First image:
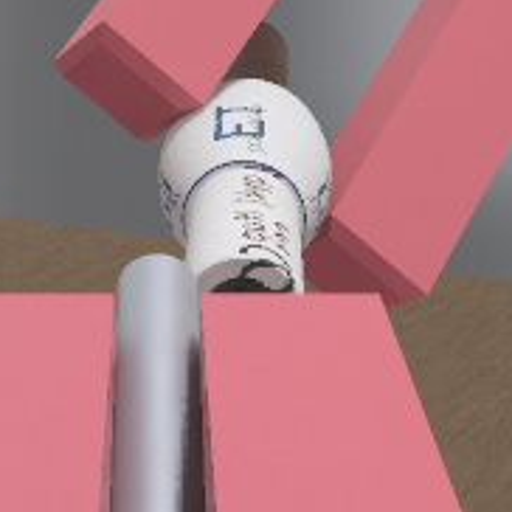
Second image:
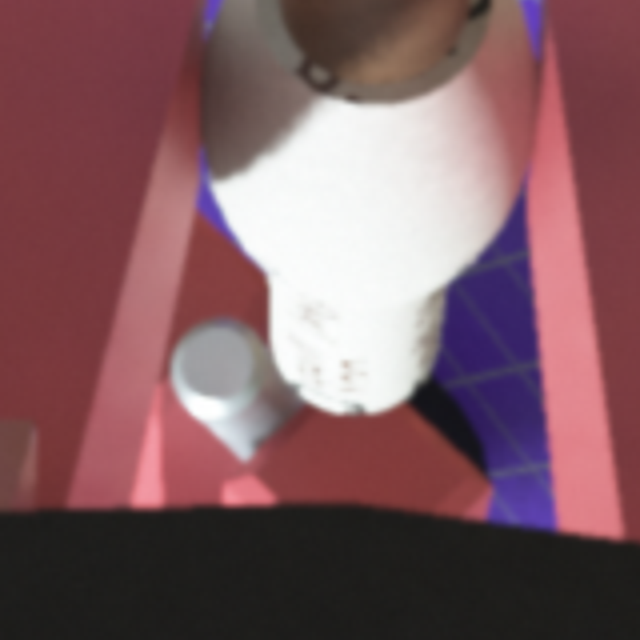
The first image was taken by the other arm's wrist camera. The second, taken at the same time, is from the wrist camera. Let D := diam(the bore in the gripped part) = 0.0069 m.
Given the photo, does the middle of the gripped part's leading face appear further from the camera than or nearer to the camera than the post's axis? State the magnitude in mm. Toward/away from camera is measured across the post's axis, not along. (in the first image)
8 mm further
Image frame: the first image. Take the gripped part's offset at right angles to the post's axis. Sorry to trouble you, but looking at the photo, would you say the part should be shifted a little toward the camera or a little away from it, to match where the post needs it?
toward
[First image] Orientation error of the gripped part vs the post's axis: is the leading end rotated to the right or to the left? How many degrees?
2° left
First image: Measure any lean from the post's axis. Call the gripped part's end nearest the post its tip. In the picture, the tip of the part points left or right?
left
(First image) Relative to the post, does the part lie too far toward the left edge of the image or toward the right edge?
It lies too far toward the right edge.
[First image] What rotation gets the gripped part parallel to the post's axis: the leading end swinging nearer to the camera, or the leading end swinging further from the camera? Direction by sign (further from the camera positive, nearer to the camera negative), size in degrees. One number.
11
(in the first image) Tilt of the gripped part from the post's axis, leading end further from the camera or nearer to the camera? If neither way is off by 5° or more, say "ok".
Nearer
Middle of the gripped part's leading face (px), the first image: (242, 313)
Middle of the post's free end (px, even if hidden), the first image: (157, 282)
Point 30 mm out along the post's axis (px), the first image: (157, 108)
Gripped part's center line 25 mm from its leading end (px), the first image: (244, 212)
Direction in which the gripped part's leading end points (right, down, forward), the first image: [-0.05, 0.29, -0.96]
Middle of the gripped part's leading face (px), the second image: (355, 331)
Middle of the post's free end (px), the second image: (216, 364)
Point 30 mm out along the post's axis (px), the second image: (114, 255)
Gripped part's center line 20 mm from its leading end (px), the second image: (361, 219)
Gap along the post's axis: 6 mm
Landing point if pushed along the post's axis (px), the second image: (370, 352)
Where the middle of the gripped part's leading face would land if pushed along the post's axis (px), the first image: (245, 357)
